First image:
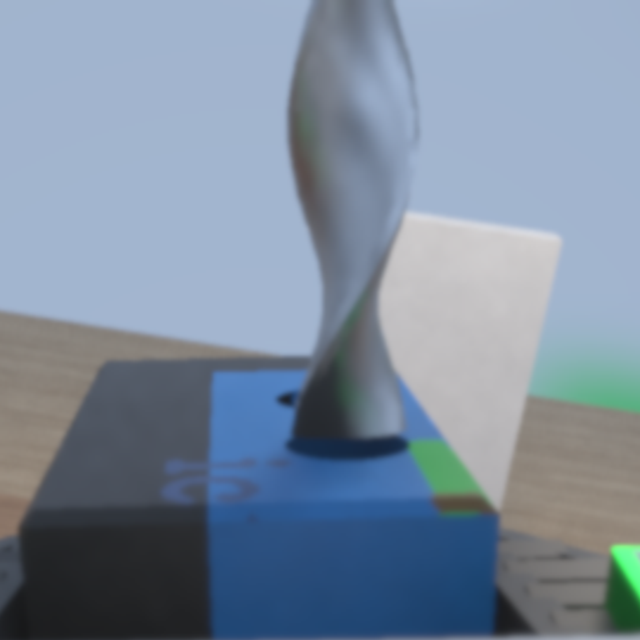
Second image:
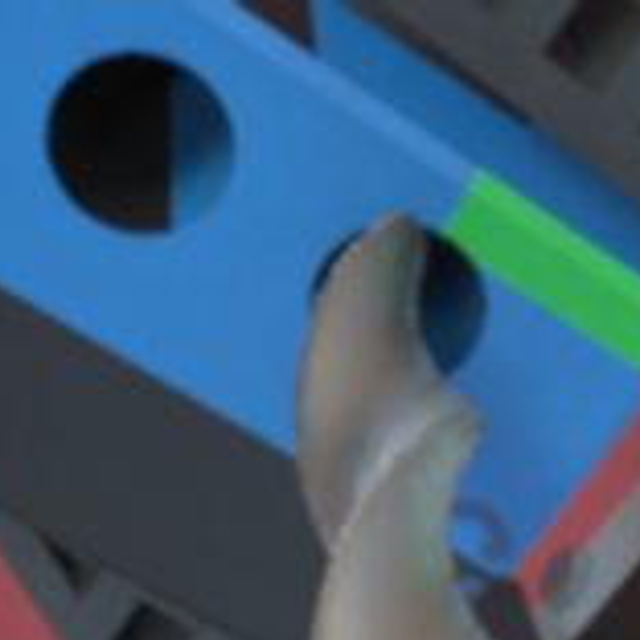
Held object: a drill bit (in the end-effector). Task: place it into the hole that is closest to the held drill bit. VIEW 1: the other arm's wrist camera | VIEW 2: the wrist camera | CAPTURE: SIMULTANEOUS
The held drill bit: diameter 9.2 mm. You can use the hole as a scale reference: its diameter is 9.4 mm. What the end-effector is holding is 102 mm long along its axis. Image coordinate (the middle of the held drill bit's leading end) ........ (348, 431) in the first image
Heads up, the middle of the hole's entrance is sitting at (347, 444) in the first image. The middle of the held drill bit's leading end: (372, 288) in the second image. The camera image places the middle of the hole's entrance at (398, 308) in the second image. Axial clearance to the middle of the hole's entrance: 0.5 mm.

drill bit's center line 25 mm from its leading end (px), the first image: (353, 69)
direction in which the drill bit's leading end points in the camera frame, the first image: [0.02, 0.92, 0.38]
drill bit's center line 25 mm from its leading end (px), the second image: (402, 535)
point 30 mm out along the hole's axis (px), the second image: (439, 613)
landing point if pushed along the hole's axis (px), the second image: (372, 284)
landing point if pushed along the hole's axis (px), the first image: (348, 437)

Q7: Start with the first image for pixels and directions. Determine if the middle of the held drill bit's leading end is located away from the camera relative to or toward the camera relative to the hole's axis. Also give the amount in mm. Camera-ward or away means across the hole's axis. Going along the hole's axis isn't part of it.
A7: away, 2 mm

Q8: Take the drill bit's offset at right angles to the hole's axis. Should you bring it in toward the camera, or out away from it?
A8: In toward the camera

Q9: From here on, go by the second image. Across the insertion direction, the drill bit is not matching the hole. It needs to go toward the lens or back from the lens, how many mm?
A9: Back from the lens, 1 mm.

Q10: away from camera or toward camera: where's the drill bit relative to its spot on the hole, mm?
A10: toward camera, 1 mm
